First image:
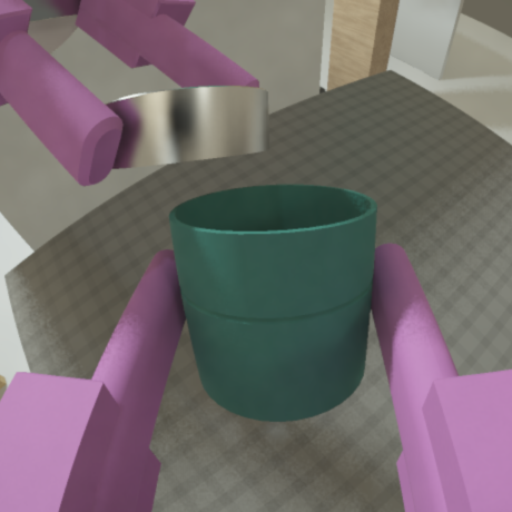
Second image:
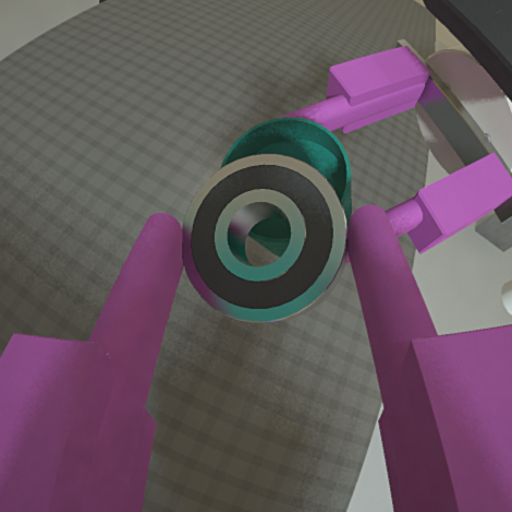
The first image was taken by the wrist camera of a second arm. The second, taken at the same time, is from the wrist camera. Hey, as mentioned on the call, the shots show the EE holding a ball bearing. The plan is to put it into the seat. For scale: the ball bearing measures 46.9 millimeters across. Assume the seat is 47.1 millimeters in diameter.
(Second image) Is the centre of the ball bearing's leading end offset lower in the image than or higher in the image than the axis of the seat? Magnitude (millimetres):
28 mm lower

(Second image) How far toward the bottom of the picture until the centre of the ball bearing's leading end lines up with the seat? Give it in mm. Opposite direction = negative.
-28
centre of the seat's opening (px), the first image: (272, 202)
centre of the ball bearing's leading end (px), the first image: (186, 154)
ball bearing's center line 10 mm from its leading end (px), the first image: (183, 119)
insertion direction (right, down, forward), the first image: [0.01, 0.90, 0.43]
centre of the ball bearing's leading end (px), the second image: (272, 245)
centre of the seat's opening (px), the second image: (282, 175)
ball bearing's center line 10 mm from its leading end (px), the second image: (264, 238)
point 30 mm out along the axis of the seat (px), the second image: (261, 136)
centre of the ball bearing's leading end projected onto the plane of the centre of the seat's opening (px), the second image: (280, 251)
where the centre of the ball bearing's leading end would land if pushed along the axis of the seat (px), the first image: (190, 196)

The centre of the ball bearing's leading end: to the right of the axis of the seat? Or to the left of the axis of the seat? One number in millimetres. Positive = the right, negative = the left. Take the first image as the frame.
-22

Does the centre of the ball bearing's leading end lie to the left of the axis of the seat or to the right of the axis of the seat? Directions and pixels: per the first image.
left

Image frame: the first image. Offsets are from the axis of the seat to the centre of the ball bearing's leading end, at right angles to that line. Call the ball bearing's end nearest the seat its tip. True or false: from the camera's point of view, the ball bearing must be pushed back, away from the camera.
False

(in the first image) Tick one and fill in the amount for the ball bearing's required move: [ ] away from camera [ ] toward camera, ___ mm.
Toward camera, 18 mm
